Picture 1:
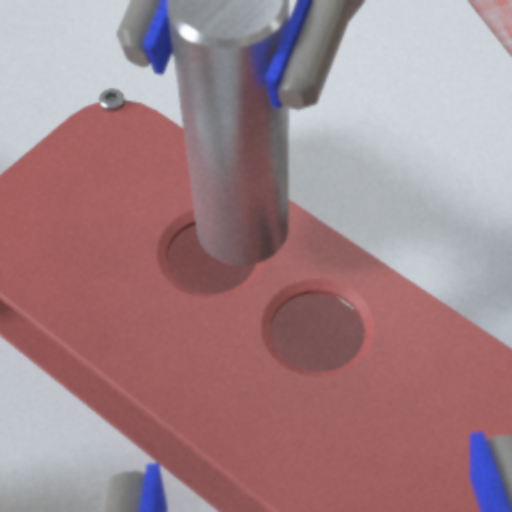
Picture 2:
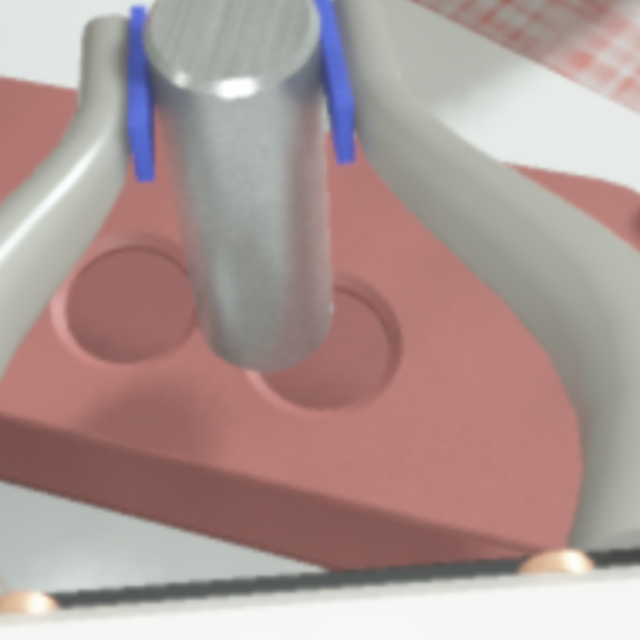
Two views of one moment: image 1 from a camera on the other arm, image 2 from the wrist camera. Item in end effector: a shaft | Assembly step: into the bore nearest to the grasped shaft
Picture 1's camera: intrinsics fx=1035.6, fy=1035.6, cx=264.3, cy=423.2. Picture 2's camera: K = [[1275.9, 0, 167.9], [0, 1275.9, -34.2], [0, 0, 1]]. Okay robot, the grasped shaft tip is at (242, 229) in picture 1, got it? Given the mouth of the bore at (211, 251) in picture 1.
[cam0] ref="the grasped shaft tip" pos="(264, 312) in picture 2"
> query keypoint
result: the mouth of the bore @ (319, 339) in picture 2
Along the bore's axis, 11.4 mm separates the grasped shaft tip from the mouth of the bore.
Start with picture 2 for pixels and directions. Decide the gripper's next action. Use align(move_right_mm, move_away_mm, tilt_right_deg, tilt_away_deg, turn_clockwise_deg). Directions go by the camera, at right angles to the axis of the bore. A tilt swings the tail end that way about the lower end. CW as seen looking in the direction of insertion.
align(8.0, 0.8, 0, -1, 0)

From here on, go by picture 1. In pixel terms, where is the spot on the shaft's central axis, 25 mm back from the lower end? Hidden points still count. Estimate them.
(238, 156)

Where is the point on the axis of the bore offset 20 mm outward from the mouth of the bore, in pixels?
(205, 197)

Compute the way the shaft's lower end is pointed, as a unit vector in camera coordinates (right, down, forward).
[0.02, 0.42, 0.91]

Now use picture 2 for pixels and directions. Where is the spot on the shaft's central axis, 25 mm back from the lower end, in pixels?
(253, 218)

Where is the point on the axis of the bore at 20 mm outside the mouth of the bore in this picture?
(315, 273)

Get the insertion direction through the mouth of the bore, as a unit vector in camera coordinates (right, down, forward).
[0.11, 0.69, 0.71]

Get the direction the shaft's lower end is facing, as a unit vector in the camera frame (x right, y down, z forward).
[0.11, 0.70, 0.70]

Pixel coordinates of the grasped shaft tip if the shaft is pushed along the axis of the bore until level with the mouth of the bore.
(268, 348)

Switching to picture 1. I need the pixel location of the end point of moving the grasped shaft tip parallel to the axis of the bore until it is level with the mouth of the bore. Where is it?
(244, 259)
